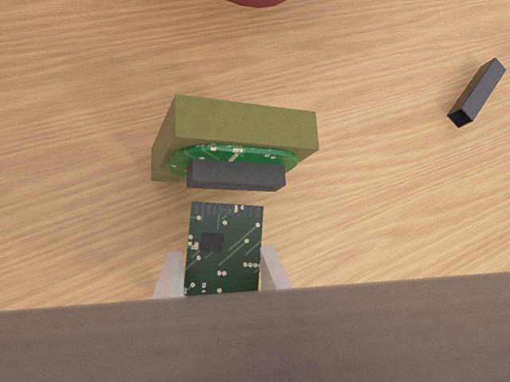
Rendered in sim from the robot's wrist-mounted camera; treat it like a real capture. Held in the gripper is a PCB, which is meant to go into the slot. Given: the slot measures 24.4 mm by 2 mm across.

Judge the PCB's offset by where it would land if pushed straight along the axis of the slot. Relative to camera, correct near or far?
Near
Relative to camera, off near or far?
Far
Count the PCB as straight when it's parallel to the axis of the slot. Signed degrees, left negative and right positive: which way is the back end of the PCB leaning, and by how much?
-7°
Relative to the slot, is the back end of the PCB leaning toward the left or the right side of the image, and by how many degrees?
Toward the left side, 7 degrees
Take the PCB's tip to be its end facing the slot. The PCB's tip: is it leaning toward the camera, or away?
toward
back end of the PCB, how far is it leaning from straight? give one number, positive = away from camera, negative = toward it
+4°
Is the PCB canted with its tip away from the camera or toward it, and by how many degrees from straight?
Tip toward the camera, 4°
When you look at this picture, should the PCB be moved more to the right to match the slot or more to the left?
right
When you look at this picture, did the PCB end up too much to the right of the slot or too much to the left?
left
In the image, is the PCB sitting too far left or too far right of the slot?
Left
